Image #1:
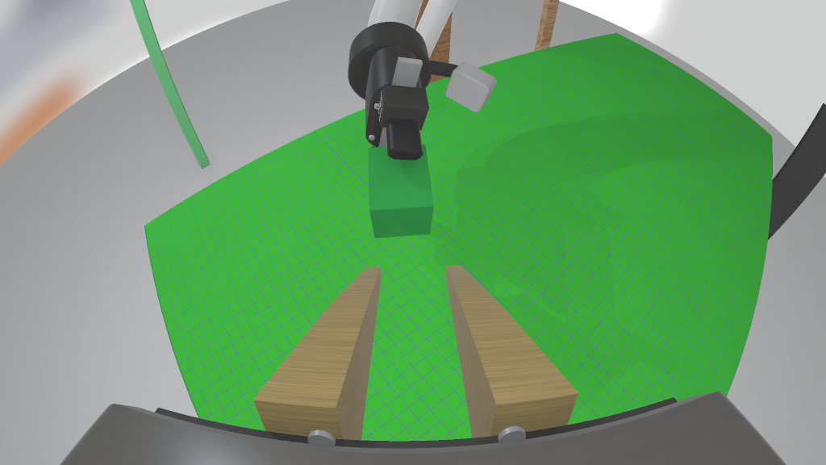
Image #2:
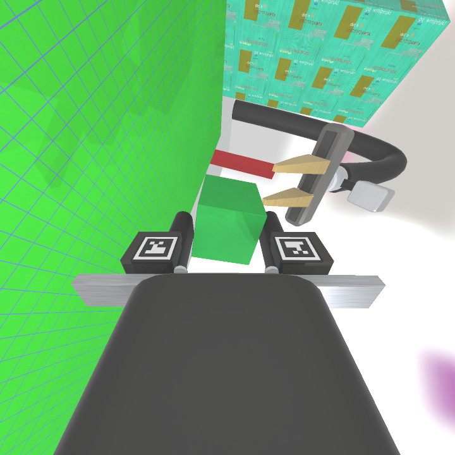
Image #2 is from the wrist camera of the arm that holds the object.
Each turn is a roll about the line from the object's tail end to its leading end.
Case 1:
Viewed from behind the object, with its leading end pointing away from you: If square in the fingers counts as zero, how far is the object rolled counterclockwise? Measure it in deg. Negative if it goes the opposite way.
-11
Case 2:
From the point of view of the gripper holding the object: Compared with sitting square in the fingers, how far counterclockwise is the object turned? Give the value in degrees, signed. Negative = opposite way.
-11
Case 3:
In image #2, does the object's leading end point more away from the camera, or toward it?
away
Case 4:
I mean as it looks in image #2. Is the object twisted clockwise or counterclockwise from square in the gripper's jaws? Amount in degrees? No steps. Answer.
11° clockwise
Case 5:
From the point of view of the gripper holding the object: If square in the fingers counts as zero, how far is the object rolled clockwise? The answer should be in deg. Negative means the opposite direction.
11
